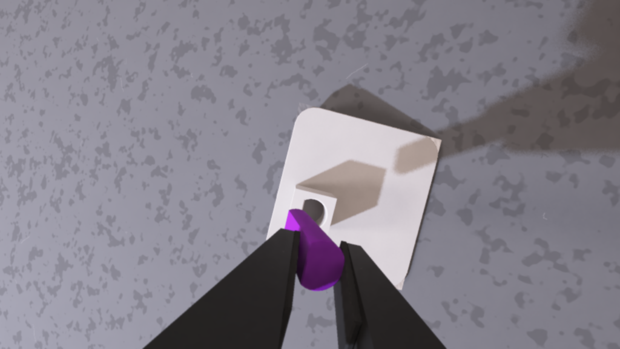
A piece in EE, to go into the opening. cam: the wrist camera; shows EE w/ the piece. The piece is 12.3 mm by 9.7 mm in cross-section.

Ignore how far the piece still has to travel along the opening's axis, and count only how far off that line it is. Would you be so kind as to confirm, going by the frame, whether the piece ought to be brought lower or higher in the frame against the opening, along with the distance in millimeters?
Higher, 0.7 mm
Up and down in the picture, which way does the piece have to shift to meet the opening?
Up
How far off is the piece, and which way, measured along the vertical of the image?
0.7 mm toward the bottom
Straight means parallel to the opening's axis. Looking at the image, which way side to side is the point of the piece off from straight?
Left
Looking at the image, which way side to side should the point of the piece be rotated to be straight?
Right
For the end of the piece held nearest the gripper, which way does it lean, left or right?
right
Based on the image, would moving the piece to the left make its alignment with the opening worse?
Yes
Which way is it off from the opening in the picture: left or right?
Left
